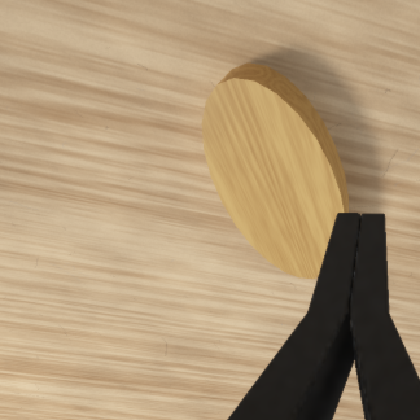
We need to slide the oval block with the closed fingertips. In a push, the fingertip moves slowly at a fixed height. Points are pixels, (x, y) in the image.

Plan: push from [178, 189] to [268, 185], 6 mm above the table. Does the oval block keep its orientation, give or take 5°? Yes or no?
Yes

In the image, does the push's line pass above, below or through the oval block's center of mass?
Through it

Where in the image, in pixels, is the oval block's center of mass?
[285, 187]

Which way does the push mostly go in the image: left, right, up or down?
right
